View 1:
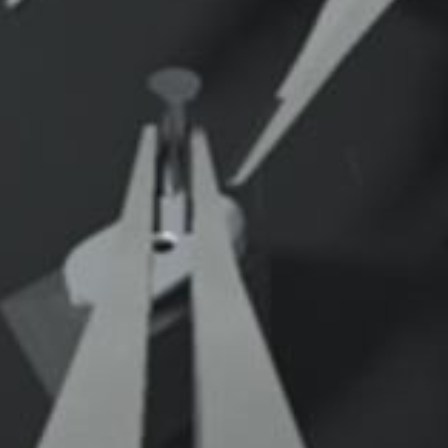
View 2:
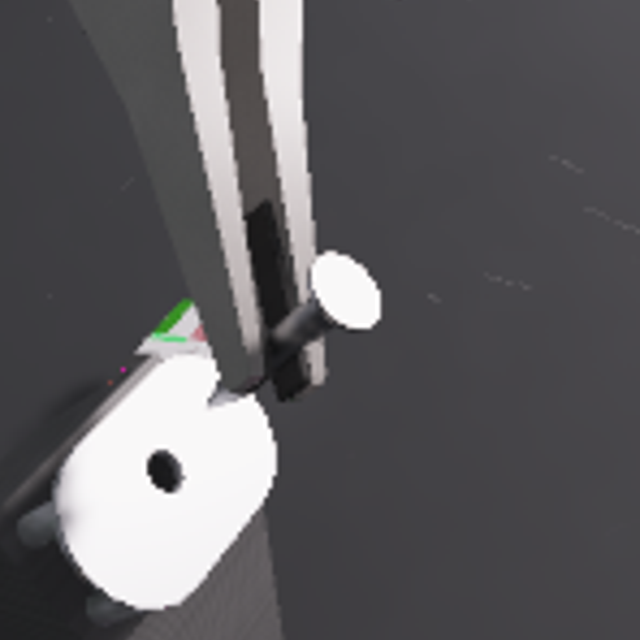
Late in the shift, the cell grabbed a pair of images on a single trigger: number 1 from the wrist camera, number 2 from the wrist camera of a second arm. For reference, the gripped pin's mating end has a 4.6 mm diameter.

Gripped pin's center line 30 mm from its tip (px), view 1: [174, 88]
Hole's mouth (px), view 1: [163, 244]

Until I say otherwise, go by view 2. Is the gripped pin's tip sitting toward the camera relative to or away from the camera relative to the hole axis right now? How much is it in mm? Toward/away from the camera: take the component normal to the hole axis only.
Toward, 1.1 mm
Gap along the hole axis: 14.5 mm
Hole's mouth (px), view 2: [165, 471]
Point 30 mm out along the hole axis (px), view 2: [305, 393]
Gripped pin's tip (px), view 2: [206, 407]
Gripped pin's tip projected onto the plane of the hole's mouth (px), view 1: [177, 253]
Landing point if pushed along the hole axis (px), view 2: [144, 444]

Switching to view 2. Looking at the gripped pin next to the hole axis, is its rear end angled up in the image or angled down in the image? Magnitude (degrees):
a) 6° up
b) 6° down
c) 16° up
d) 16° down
a

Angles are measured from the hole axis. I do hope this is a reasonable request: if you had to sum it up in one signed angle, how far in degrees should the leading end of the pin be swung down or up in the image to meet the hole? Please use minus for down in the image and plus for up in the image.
+6°
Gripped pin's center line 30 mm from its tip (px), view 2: [340, 296]
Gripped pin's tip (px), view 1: [172, 203]
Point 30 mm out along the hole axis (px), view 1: [150, 135]
